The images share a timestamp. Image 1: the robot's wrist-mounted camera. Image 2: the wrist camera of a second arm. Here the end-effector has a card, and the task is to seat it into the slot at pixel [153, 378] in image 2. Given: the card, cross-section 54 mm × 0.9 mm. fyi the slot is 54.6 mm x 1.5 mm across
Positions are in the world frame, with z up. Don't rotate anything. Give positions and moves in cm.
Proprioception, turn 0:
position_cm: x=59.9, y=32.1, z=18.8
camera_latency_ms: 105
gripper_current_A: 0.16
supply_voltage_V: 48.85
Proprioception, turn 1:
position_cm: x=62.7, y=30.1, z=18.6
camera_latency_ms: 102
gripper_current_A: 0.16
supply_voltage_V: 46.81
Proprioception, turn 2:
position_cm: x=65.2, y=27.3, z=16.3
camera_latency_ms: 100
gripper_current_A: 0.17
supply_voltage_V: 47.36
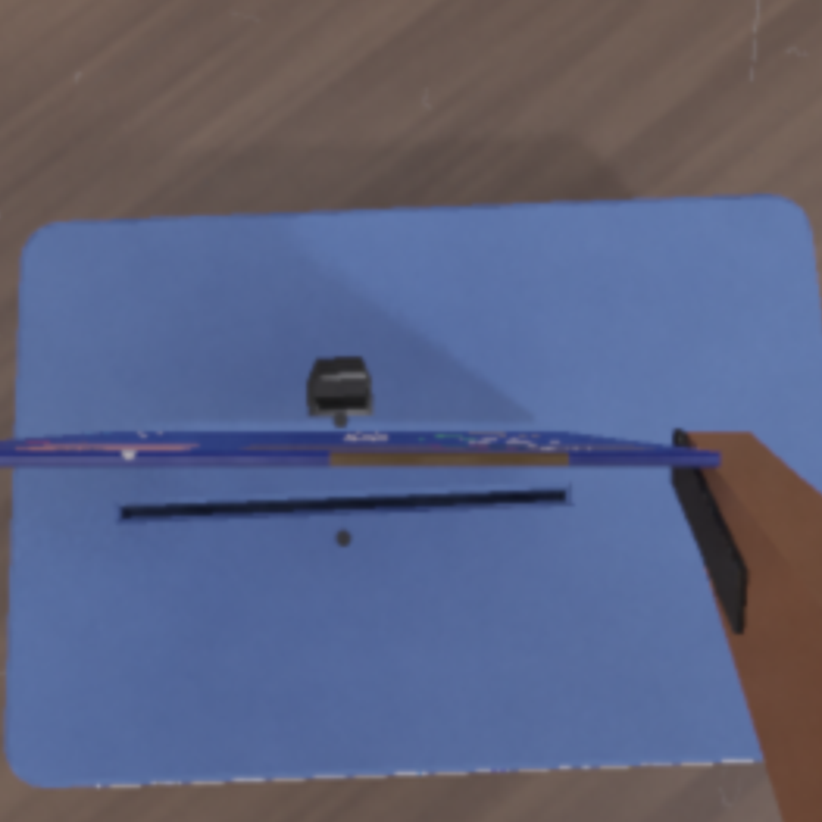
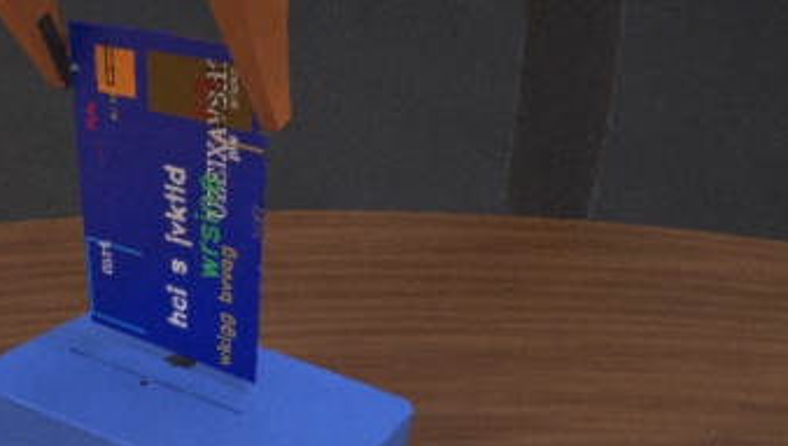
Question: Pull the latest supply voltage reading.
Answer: 47.36 V
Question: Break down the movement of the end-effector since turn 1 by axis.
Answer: x=2.5, y=-2.8, z=-2.3
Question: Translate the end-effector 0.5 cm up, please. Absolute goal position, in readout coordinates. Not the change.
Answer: x=65.2, y=27.3, z=16.8
